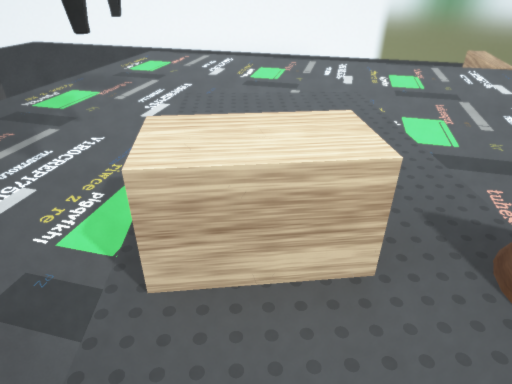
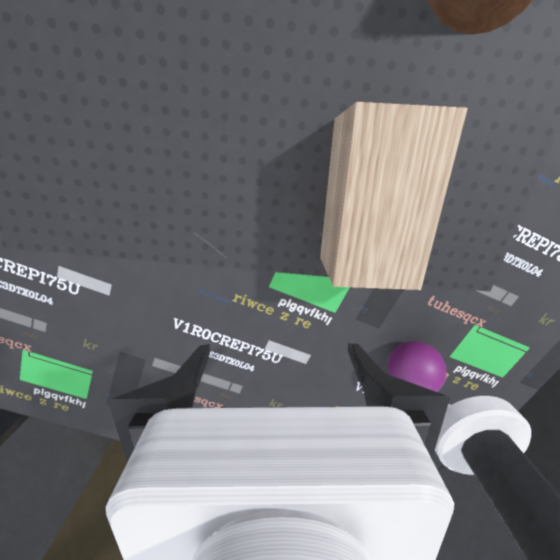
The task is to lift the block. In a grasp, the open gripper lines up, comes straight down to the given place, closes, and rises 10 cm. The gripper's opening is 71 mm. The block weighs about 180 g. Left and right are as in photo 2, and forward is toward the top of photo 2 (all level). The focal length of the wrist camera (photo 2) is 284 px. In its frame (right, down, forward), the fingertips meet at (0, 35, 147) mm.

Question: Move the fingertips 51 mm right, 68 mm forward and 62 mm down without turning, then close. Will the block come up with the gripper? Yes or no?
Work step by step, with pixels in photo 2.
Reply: Open fingertips: (303, 197) and (416, 196)
Their height above the table: 30 mm
Way in: a finger hits the block at (440, 197).
Answer: No

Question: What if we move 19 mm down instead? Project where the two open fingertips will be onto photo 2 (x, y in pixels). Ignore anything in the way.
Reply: (217, 327) and (340, 326)

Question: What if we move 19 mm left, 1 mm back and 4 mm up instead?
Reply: (170, 354) and (311, 353)
